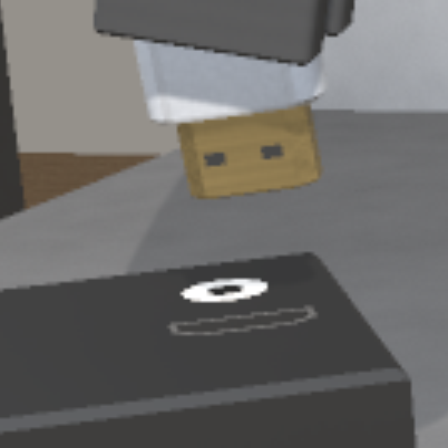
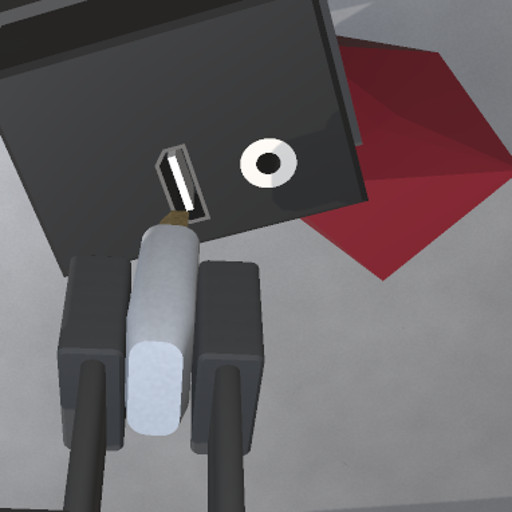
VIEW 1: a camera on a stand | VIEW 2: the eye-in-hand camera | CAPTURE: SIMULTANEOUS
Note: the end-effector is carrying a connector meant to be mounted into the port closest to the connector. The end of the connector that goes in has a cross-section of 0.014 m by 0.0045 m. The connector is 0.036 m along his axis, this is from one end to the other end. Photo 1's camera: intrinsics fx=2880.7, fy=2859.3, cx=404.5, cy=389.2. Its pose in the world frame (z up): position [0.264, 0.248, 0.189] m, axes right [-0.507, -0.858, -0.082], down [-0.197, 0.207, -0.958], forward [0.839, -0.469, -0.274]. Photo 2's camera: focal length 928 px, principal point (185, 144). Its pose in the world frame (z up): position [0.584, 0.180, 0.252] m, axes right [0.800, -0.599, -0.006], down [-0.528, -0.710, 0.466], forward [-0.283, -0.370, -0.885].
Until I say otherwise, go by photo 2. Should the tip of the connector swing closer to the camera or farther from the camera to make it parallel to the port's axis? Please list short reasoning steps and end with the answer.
Tip at (172, 248)
30 mm back along its center line: (158, 360)
If it were straight, that would be at (169, 376)
The difference has a component of 15.0 px closer to the camera
At about 5.84 px/mm, that's 15.0 / 5.84 = 2.6 mm
Its tail end leans asin(2.6 / 30) = 5° that way, so its tip points farther from the camera
So: closer
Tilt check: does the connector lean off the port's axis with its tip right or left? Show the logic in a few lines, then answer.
Tip at (172, 248)
30 mm back along its center line: (158, 360)
If it were straight, that would be at (169, 376)
The difference has a component of 10.9 px left
At about 7.56 px/mm, that's 10.9 / 7.56 = 1.4 mm
Its tail end leans asin(1.4 / 30) = 3° that way, so its tip points right
So: right
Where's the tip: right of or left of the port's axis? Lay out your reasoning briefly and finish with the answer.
Tip at (172, 248), port at (180, 186)
Gap along the axis ≈ 14.9 mm
Pushed straight in, it lands at (174, 200)
Its miss has a component of 6.2 px left
Scale that way ≈ 5.71 px/mm
Offset = 6.2 / 5.71 = 1.1 mm
So: left
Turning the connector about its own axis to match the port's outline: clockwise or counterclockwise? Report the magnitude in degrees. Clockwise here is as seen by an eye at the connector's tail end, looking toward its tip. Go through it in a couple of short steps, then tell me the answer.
Across its tip, its midline runs from (159, 247) to (186, 249)
Matched to the port, that would run from (159, 251) to (186, 245)
So it's rolled about 20° clockwise
So: 20 degrees counterclockwise
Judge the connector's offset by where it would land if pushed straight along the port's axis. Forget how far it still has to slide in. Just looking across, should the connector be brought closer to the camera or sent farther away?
closer
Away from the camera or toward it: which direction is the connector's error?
Away from the camera.
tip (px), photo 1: (255, 188)
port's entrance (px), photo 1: (244, 322)
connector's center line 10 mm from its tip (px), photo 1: (237, 97)
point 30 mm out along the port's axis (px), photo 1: (216, 48)
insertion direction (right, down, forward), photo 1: [0.08, 0.96, 0.27]
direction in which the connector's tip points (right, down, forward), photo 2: [0.05, -0.39, 0.92]
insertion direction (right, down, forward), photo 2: [0.01, -0.47, 0.88]
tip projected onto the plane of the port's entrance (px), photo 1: (269, 324)
